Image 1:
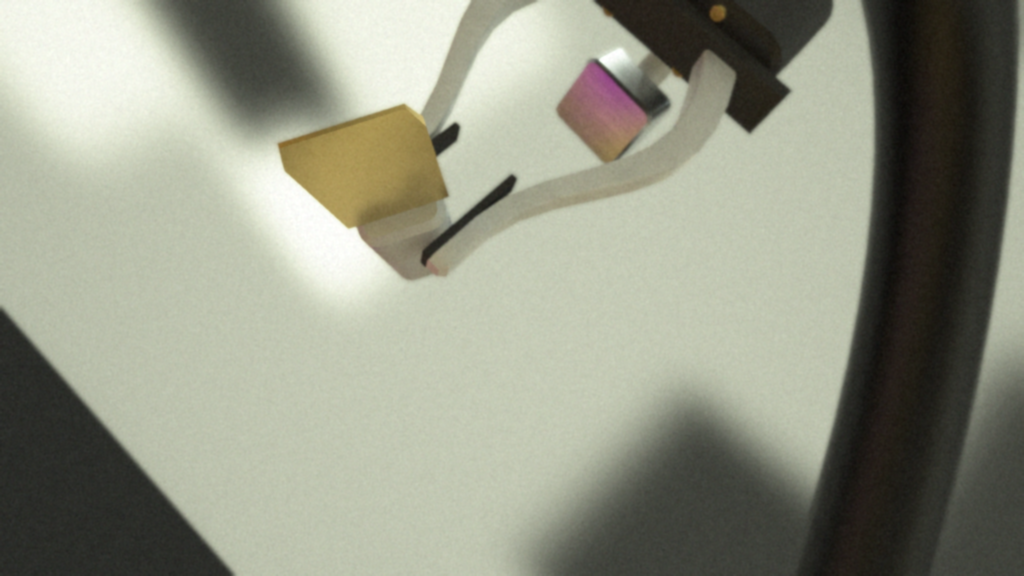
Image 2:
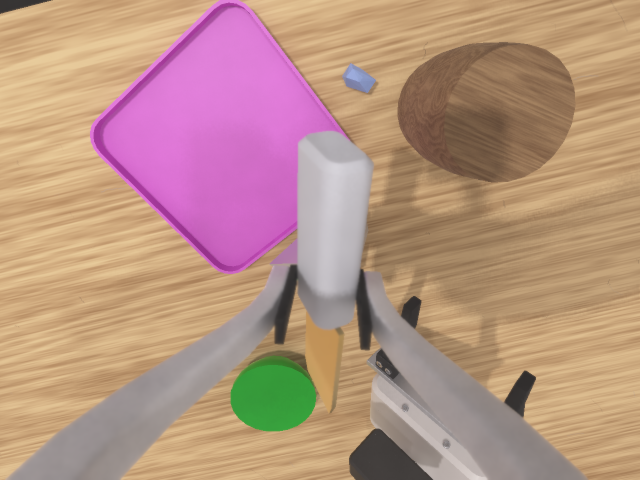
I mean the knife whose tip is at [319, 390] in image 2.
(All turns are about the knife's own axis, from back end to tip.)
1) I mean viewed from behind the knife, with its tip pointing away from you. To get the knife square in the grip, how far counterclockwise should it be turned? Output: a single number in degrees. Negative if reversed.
-27.8
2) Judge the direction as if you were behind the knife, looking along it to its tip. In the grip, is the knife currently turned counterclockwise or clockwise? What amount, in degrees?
27.8° counterclockwise
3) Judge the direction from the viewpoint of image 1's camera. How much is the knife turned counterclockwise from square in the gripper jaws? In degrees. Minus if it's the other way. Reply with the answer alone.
-27.8
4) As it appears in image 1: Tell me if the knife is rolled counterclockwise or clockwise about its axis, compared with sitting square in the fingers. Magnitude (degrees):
27.8° clockwise
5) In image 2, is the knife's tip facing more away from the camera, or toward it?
Away
